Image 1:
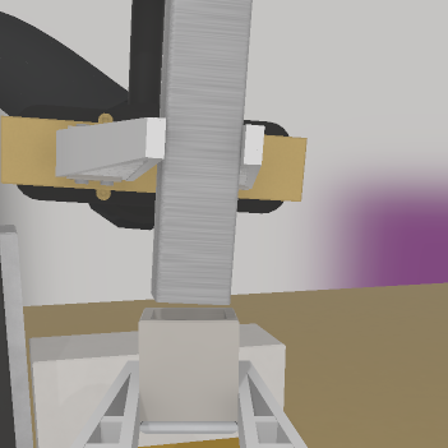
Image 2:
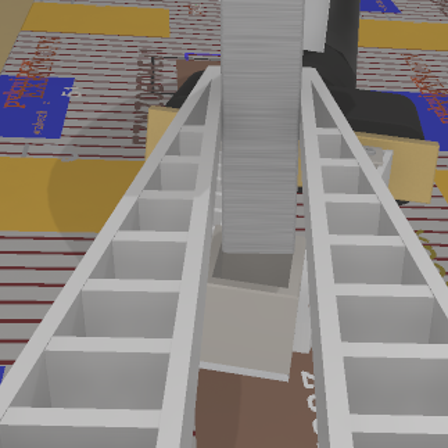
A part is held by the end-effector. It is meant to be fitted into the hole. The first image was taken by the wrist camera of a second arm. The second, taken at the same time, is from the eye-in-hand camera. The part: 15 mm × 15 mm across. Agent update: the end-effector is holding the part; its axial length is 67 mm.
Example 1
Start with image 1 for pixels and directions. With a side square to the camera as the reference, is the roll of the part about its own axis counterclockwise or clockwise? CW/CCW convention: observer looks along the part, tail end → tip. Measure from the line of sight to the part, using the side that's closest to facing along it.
counterclockwise
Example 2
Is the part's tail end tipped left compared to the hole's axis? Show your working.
Tip at (189, 298)
50 mm back along its center line: (204, 38)
If it were straight, that would be at (189, 39)
The difference has a component of 15.8 px right
At about 5.21 px/mm, that's 15.8 / 5.21 = 3.0 mm
Its tail end leans asin(3.0 / 50) = 3° that way, so its tip points left
So: no
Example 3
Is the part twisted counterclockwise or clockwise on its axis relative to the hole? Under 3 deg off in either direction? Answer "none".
counterclockwise
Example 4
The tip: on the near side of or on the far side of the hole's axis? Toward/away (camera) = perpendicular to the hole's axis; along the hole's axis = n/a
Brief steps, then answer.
Image 1: tip at (189, 298), hole at (188, 313)
Image 2: tip at (258, 231), hole at (254, 258)
Let g be the gap along the axis, d the offset away from image 1's camera, and s the offset to the right in image 1
s ≈ 0.0 mm
In image 1 it looks 3.1 mm out along the axis: 0.99 g + 0.14 d = 3.1
In image 2 it looks 5.6 mm out along the axis: 0.78 g - 0.62 d + 0.05 s = 5.6
Solving: g = 3.7 mm, d = -4.3 mm
So: near side
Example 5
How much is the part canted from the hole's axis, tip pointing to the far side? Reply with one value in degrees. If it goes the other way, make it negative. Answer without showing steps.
+1
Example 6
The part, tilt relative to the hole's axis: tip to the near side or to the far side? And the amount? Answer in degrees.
far side, 1 deg
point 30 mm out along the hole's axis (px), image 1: (188, 168)
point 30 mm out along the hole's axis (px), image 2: (265, 136)
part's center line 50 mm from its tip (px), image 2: (262, 11)
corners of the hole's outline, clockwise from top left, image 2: (224, 231), (295, 241), (288, 288), (211, 277)
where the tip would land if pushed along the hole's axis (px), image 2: (257, 245)
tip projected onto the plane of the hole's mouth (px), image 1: (189, 316)
